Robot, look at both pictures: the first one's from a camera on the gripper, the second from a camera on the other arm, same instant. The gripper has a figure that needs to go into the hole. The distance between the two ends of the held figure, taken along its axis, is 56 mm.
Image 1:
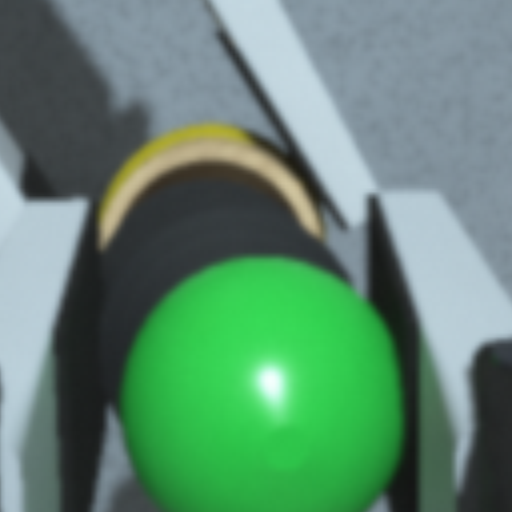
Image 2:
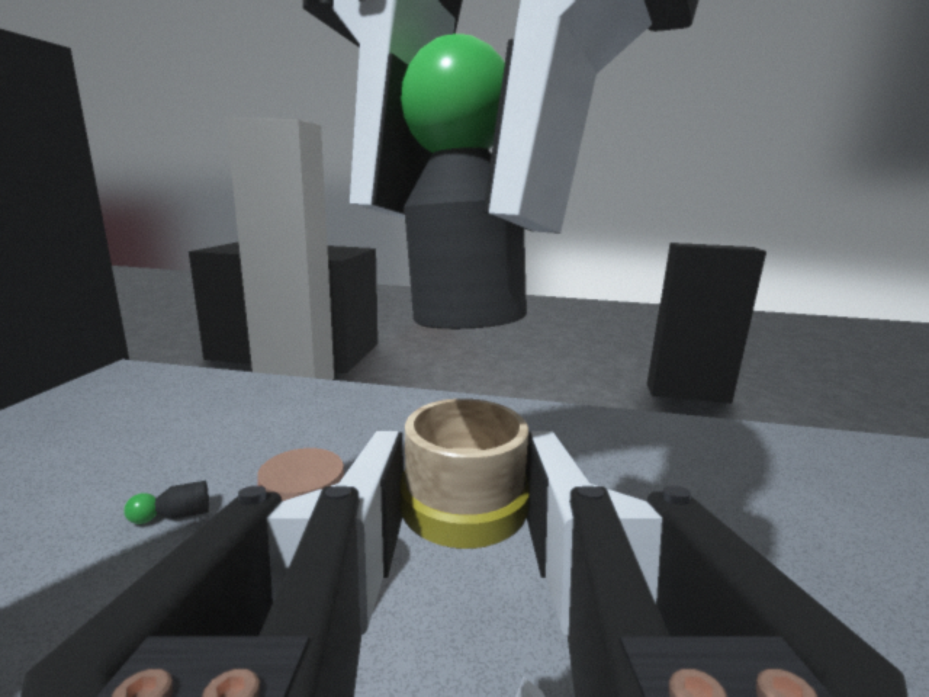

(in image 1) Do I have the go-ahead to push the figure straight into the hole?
No. Swing the figure's back end 6.7° to the left, pivoting on its leading end. Then slide it straight in.
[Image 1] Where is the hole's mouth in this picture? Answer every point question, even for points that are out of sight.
(210,258)
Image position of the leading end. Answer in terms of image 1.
(207,293)
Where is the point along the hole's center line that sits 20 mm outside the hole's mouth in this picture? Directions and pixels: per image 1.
(207,283)
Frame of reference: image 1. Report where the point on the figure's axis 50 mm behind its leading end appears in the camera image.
(274,424)
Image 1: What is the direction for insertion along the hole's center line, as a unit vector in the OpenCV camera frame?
[-0.02, 0.04, 1.00]
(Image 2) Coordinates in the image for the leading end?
(470,317)
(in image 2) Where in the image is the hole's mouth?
(466,423)
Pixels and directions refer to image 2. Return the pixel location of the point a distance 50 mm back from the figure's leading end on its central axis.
(456,70)
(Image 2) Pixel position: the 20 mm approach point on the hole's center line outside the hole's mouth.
(469,344)
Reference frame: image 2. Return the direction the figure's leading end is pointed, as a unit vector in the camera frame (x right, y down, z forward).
[0.06, 0.97, 0.24]
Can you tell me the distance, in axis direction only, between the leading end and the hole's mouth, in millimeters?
26.3 mm
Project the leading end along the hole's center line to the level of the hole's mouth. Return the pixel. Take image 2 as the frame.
(466,423)
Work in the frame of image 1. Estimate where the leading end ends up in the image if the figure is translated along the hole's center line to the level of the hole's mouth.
(210,258)
